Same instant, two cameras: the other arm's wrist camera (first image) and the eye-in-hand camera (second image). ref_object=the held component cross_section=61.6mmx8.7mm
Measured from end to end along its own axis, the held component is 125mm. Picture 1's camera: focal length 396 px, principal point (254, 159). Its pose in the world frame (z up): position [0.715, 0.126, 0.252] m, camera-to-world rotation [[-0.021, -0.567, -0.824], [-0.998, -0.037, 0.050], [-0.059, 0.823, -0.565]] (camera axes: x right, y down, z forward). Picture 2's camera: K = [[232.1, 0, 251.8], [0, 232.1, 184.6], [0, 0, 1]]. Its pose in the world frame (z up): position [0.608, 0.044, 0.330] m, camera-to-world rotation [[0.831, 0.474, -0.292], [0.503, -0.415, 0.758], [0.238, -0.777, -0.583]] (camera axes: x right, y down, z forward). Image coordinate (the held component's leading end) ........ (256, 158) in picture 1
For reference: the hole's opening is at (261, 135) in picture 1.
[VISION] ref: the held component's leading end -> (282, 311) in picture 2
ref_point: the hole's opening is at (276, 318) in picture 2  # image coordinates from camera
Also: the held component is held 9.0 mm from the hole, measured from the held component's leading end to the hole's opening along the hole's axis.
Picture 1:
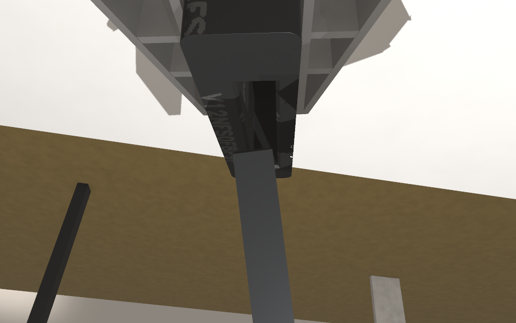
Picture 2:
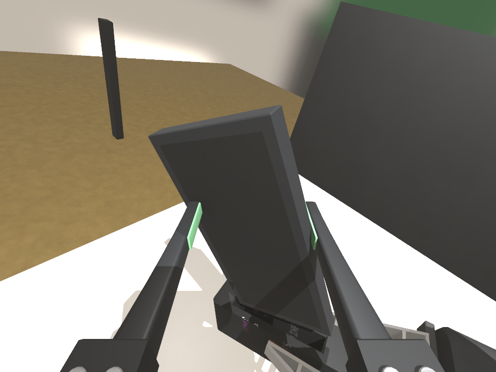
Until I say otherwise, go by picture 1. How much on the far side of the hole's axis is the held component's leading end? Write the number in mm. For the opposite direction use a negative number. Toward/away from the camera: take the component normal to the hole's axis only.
-3
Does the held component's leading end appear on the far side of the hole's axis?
No
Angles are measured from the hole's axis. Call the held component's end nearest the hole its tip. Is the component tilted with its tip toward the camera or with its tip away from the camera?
It's tilted 16° with its tip toward the camera.
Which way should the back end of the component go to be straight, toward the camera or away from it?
Toward the camera, by 16°.
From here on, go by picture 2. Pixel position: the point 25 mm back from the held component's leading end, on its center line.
(272, 287)
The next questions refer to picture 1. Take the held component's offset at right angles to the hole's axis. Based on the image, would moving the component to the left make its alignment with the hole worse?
Yes
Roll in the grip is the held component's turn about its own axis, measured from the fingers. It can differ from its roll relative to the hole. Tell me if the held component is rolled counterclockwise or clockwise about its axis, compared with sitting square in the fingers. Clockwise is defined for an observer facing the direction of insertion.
Clockwise
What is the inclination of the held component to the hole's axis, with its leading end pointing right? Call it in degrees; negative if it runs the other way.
-8
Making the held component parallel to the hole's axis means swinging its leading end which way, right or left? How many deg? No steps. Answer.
8 deg right
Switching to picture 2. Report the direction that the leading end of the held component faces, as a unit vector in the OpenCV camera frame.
[0.30, 0.83, 0.47]
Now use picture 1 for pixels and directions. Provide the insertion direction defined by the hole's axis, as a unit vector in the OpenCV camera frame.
[0.02, -0.94, 0.34]
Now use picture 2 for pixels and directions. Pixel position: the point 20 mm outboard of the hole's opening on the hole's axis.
(278, 300)
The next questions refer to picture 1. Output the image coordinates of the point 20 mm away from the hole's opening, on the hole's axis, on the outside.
(261, 198)
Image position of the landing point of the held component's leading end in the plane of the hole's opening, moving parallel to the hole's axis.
(257, 130)
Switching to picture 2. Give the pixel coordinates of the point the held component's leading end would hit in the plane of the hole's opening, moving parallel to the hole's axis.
(282, 319)
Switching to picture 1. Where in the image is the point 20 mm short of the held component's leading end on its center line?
(265, 227)
